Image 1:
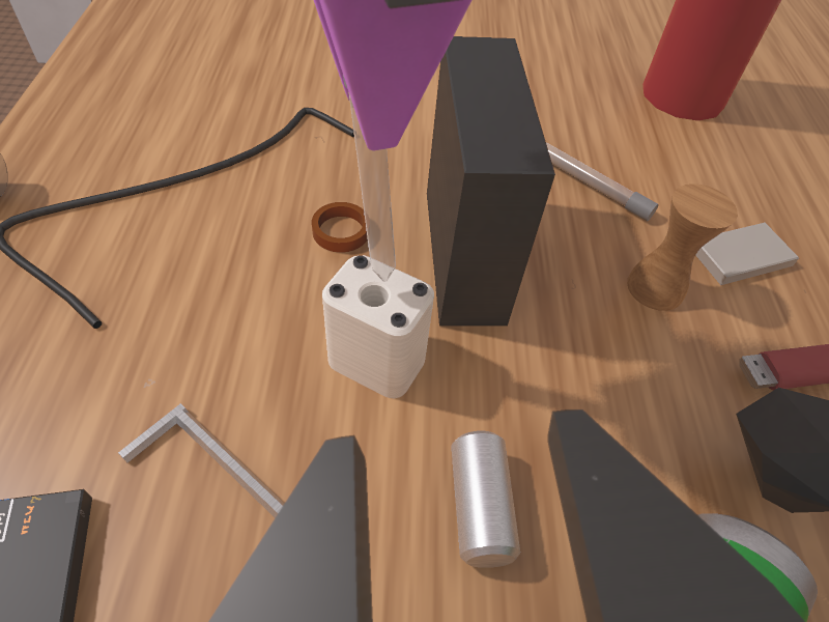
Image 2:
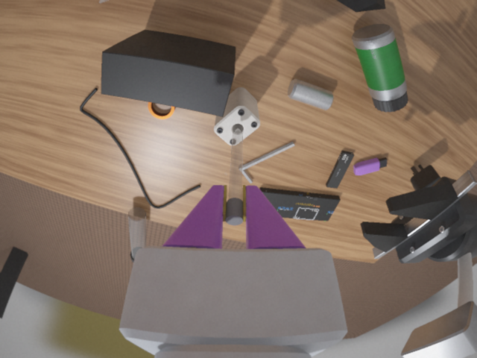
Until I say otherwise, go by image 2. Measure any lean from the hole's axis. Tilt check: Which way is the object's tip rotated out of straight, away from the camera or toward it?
The tip is rotated 5° toward the camera.

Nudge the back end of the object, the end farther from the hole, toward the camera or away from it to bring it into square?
Toward the camera

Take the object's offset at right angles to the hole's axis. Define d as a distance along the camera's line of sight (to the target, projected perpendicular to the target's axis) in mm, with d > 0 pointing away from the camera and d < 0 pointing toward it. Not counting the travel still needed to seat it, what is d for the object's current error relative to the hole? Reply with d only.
-3.7

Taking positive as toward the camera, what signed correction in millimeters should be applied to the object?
-3.7 mm
